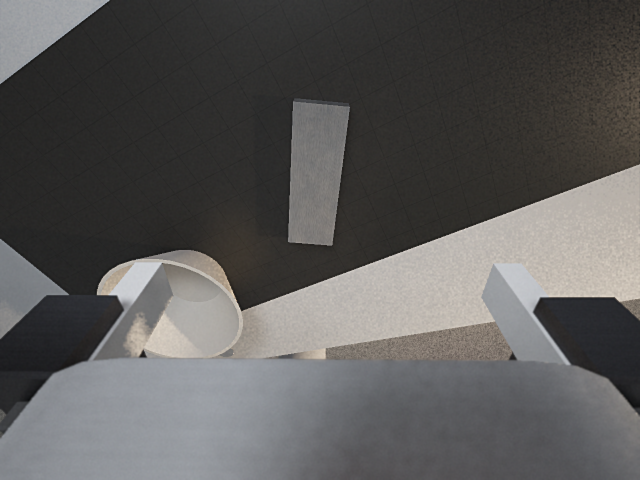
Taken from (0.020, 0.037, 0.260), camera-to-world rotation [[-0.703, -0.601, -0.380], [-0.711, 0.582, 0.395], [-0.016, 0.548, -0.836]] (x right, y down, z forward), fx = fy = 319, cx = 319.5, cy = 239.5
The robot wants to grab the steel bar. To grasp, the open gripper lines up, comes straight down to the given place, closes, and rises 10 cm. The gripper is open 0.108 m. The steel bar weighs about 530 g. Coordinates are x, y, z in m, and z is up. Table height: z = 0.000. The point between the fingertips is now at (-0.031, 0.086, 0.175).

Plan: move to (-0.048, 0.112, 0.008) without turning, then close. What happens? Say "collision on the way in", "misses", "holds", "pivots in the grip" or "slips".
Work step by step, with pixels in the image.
Open fingertips: (253, 176) and (382, 175)
Their height above the table: 0.008 m
Way in: clear.
The fingers overlap it by 0.006 m from their tips.
Width at the pads: 0.042 m
Once gripped, the pads press on it about 5° from head-on.
Weight: about 530 g
Center of mass: (315, 179), 0.004 m horizontally from the middle of where it's gripped
The pads can hold that.
Answer: holds

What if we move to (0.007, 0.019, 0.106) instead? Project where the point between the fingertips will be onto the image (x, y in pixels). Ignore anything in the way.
(380, 22)
